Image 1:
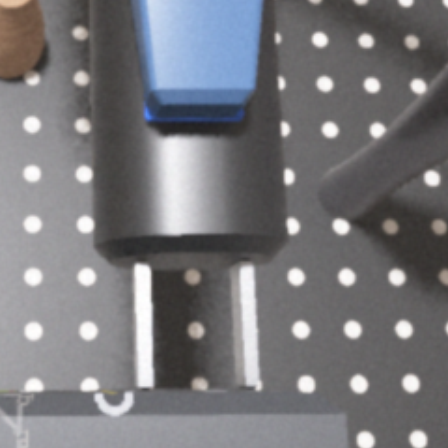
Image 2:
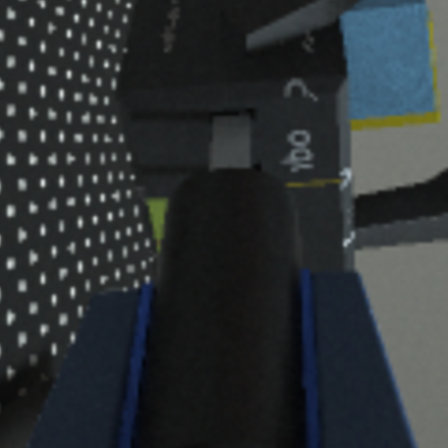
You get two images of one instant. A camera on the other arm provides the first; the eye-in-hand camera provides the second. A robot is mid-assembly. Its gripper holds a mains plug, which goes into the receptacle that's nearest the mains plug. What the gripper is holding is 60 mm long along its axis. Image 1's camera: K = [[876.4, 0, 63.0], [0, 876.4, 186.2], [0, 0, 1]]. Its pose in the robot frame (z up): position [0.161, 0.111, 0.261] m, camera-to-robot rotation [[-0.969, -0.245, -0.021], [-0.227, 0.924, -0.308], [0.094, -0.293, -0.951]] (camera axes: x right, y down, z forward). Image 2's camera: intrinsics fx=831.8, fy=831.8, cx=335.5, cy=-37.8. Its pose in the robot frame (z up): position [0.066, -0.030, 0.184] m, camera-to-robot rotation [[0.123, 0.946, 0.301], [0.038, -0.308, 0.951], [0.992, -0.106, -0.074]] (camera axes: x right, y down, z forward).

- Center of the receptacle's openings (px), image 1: (195, 390)
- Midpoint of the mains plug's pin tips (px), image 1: (195, 389)
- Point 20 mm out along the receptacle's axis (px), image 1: (189, 228)
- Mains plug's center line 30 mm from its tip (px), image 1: (186, 151)
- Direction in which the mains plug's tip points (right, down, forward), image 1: [0.01, 0.98, -0.21]
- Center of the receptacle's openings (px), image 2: (236, 144)
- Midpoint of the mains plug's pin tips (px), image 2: (236, 144)
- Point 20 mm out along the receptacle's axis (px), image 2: (233, 235)
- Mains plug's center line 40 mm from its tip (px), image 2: (228, 356)
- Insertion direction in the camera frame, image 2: [-0.07, -0.52, 0.85]
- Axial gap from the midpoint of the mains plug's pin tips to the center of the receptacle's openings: 0.1 mm
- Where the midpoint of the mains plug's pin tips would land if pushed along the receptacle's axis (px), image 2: (236, 144)
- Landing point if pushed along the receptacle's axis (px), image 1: (195, 390)
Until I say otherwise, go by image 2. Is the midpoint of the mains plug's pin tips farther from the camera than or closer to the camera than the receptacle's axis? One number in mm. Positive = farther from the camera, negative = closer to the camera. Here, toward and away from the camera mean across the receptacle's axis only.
0.0
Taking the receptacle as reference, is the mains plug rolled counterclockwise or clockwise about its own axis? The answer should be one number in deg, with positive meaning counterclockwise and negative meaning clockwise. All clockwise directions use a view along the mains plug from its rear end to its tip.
0
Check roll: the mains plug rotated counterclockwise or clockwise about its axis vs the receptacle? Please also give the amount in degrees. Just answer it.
0 deg
